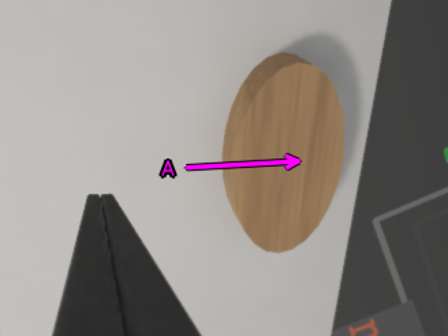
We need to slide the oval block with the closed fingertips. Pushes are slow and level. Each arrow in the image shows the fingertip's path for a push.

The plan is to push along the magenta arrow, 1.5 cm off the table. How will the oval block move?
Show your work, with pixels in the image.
The push goes from [187, 167] to [297, 161].
In the image, it goes mostly right.
The center of mass is at [280, 157]. Projected to the push's height, it's at [284, 162].
The push's line passes through the center of mass.
Pushing right, through the center of mass, slides it with almost no turn.
Answer: It slides along with almost no turn.
